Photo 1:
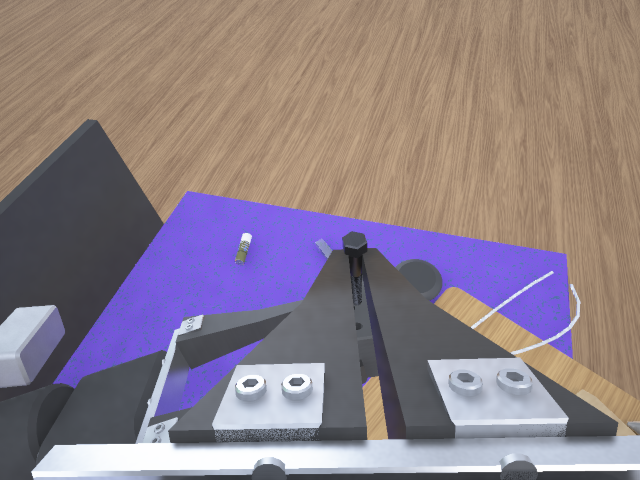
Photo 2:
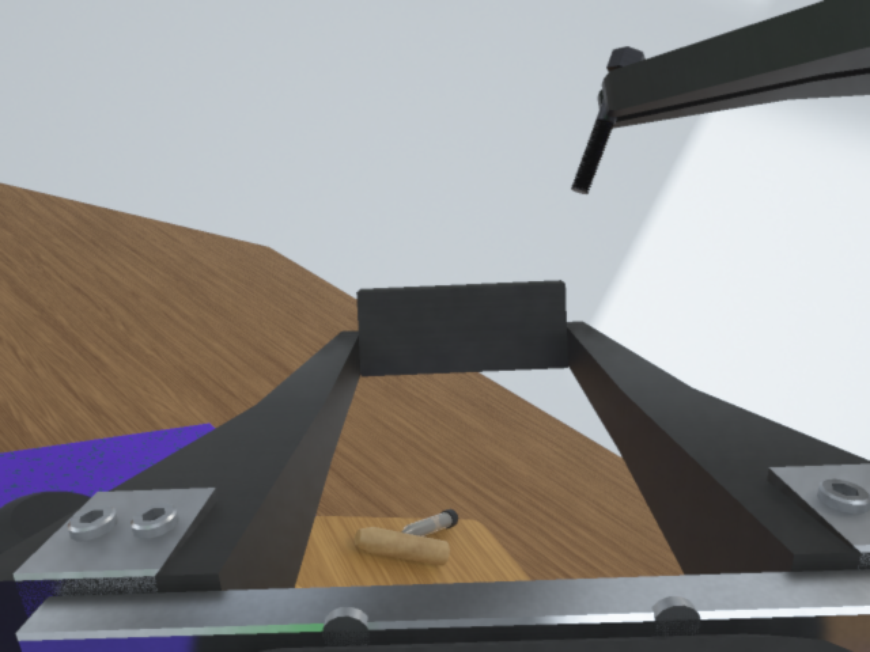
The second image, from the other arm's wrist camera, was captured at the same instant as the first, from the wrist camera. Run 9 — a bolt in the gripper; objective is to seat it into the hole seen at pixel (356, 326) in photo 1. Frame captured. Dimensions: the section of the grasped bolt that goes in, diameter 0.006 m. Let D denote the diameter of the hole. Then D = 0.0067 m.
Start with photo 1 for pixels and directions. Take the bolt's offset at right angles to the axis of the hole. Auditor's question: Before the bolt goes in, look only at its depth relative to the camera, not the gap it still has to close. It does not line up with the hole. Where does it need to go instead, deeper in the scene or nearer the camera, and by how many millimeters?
Deeper in the scene, 17 mm
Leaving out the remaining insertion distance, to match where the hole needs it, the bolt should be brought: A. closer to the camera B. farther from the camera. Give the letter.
B
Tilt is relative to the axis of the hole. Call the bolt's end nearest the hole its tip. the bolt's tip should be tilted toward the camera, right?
yes
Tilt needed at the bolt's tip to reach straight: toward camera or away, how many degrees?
Toward, 21.8°
